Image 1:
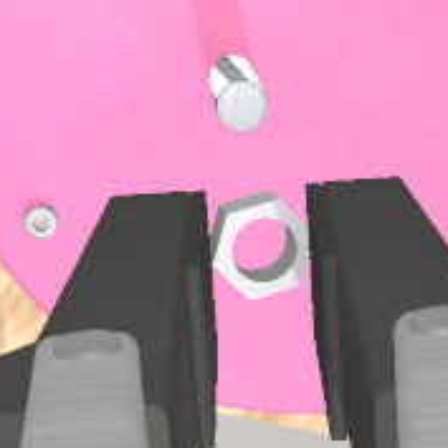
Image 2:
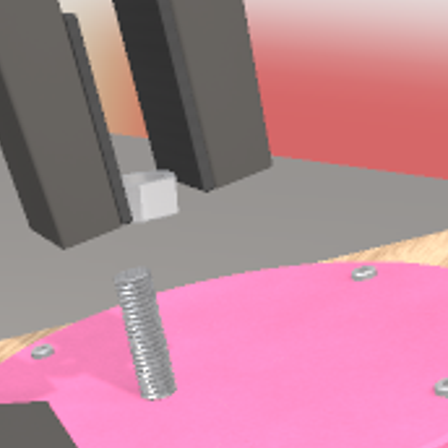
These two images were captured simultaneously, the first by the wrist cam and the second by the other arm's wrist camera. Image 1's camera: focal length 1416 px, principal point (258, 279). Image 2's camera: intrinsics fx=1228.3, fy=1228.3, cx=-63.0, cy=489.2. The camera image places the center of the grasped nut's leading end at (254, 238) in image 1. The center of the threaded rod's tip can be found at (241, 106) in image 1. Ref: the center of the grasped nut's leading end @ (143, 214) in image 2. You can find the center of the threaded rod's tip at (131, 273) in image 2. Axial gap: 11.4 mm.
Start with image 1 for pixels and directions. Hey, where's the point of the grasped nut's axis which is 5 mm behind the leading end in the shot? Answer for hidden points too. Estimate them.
(264, 250)
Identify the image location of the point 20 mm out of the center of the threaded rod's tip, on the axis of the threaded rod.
(253, 142)
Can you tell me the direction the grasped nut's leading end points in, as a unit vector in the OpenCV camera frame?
[-0.20, -0.27, 0.94]
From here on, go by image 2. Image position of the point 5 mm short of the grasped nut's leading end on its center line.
(139, 179)
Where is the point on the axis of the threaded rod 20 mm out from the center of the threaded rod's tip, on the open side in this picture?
(102, 145)
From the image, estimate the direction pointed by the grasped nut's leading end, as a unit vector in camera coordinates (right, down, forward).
[0.16, 0.91, 0.38]
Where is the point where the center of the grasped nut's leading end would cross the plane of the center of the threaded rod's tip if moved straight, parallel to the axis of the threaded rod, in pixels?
(159, 290)
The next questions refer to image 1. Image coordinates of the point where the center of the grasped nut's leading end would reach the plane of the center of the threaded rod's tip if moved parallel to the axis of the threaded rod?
(248, 212)
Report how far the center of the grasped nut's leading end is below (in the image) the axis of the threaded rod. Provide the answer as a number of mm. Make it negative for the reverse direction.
12
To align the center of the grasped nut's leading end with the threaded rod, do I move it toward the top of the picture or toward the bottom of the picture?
up
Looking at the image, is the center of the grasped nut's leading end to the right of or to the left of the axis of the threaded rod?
right
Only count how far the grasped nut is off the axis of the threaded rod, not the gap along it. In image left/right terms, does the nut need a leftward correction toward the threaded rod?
Yes
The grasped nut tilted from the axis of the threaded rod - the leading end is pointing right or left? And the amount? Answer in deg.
8° left
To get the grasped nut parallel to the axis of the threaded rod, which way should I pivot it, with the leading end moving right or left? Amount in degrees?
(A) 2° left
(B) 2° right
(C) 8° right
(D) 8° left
C
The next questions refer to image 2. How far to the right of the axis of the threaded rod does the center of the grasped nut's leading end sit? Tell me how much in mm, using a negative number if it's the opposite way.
3
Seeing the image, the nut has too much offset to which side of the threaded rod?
The right
